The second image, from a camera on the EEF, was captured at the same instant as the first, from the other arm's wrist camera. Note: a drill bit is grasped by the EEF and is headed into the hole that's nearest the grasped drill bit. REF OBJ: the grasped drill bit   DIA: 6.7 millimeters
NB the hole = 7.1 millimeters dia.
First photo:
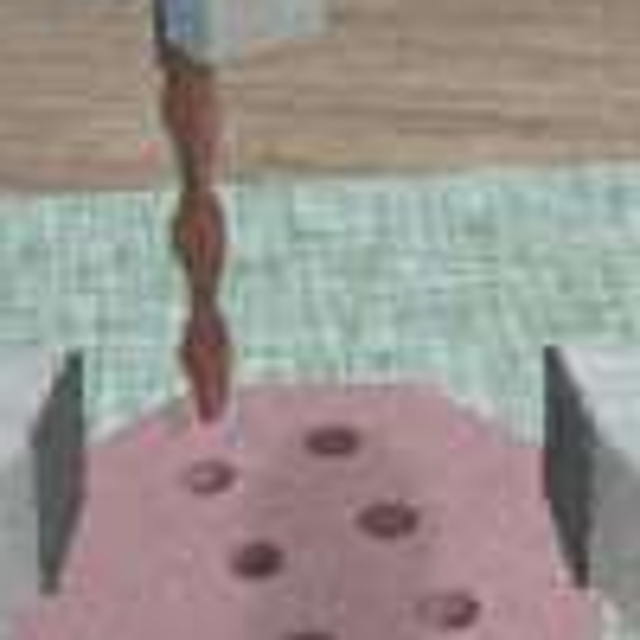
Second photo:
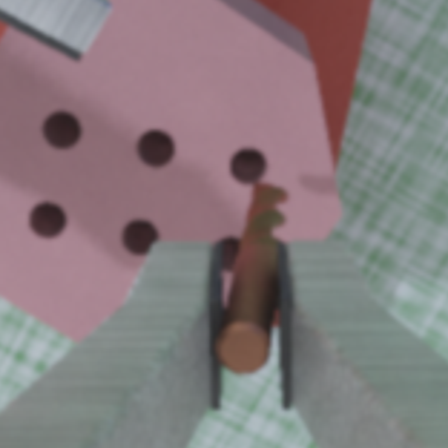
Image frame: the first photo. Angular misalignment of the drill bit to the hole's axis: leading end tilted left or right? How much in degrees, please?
Left, 1.0°
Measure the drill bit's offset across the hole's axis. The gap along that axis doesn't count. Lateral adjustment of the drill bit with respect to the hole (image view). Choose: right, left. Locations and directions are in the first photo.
Left
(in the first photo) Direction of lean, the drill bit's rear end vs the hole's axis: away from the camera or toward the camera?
Toward
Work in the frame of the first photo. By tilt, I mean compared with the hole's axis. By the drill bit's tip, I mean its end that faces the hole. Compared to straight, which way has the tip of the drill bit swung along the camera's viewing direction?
Away from the camera
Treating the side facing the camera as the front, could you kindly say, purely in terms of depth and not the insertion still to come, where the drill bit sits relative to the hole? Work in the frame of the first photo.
Behind it
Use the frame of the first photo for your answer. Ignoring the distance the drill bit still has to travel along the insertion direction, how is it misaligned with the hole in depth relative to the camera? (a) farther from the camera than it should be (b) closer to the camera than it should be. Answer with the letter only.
a
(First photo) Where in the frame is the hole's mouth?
[205, 476]
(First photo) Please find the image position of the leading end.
[208, 407]
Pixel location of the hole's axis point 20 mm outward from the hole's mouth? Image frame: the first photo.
[193, 341]
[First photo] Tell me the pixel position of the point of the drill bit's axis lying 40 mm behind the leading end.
[190, 124]
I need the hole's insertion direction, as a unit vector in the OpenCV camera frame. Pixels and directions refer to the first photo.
[0.00, 0.80, 0.60]
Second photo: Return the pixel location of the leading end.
[270, 192]
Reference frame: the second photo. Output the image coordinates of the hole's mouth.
[248, 166]
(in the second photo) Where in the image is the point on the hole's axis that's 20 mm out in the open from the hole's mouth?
[248, 191]
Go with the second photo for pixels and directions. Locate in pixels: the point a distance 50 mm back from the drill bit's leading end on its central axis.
[257, 270]
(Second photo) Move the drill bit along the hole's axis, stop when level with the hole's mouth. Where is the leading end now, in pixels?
[269, 184]
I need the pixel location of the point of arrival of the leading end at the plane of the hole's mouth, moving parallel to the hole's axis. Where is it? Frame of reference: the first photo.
[212, 451]
